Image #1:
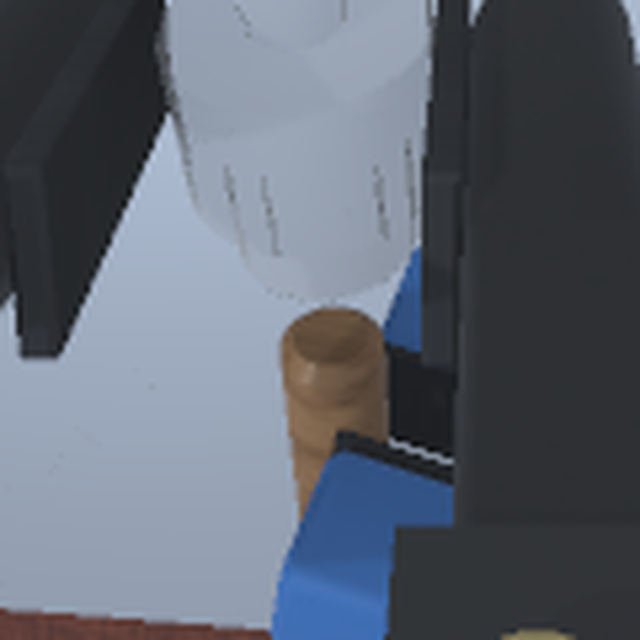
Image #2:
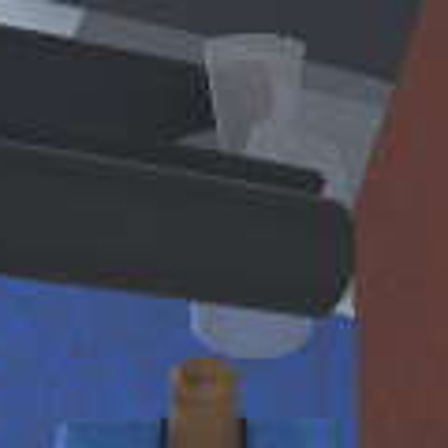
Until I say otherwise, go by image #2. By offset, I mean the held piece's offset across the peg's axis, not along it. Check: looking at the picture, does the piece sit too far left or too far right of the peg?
Too far right
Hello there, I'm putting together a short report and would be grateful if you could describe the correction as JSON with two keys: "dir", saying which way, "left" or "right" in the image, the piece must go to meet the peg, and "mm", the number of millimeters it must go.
{"dir": "left", "mm": 6}
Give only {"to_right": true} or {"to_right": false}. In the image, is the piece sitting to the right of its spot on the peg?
{"to_right": true}
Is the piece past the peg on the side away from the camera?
Yes
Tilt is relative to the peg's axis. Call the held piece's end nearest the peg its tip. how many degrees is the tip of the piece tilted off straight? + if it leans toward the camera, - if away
+2.9°
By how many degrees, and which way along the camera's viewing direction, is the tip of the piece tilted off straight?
2.9° toward the camera
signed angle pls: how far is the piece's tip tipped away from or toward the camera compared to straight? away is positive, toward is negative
-2.9°
